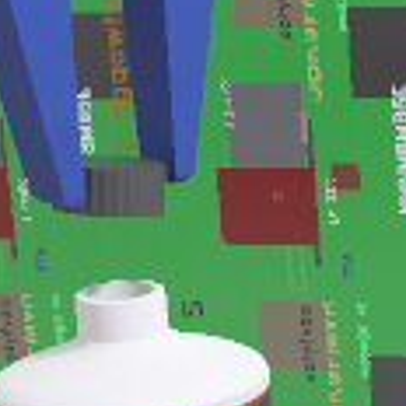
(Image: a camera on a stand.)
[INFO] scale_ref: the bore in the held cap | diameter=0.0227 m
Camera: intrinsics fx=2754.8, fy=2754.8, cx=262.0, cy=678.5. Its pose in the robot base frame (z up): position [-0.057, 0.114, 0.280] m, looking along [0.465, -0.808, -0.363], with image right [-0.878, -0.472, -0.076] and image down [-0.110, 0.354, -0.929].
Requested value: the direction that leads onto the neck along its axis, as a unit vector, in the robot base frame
[0.00, 0.00, -1.00]
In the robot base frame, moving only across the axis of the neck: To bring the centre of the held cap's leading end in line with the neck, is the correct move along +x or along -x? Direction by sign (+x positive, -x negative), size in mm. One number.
-1.2
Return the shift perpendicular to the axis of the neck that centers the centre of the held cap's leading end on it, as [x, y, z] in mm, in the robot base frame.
[-1.2, 0.5, 0.0]
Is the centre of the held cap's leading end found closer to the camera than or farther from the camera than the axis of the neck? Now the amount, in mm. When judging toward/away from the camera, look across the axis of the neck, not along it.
Hard to tell from this view: probably between 5.0 mm closer and 11.0 mm farther. I'd look again from closer, or from another side.
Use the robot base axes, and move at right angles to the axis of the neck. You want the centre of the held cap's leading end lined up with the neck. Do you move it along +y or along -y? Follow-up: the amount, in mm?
+y, 0.5 mm
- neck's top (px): (119, 291)
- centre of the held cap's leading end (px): (108, 209)
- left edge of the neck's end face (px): (76, 295)
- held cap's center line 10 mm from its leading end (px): (109, 167)
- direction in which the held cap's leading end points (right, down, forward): [-0.03, 0.95, 0.30]
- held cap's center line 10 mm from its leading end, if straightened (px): (104, 167)
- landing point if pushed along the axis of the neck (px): (116, 290)
